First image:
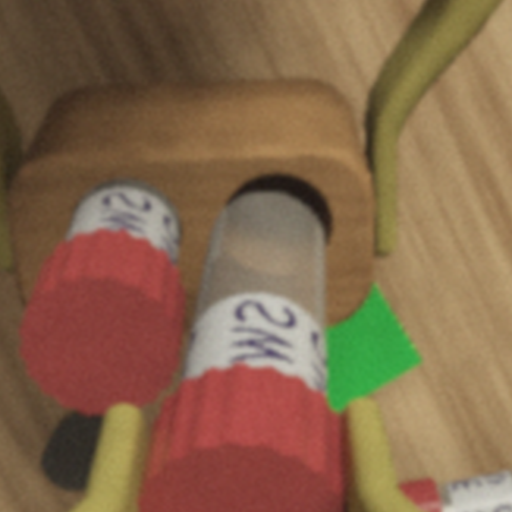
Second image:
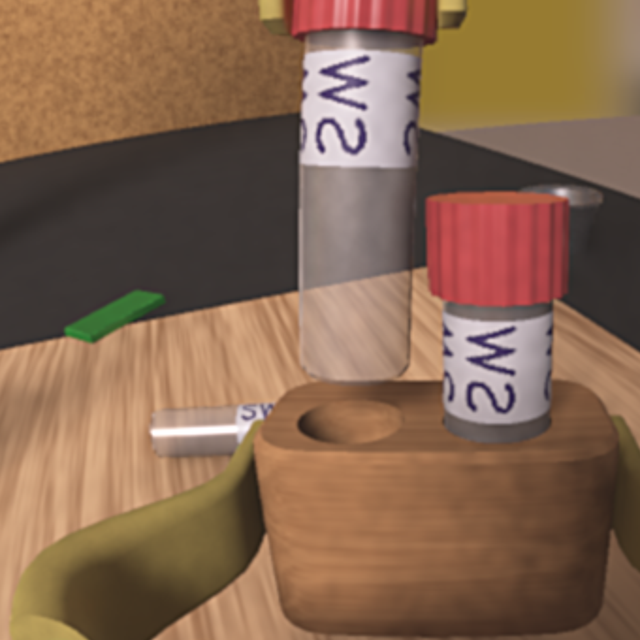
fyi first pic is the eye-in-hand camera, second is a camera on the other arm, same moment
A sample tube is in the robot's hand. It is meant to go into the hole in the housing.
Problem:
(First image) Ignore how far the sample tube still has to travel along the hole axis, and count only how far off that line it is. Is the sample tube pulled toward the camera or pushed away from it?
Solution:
pulled

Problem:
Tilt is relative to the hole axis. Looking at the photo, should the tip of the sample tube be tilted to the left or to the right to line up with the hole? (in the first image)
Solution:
To the left.

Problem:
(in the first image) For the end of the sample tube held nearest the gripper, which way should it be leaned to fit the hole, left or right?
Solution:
right

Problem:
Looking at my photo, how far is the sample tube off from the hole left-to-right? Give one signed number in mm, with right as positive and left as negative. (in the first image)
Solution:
-1.5 mm

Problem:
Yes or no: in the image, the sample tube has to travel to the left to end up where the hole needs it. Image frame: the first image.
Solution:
No

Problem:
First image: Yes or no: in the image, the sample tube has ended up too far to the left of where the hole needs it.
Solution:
Yes
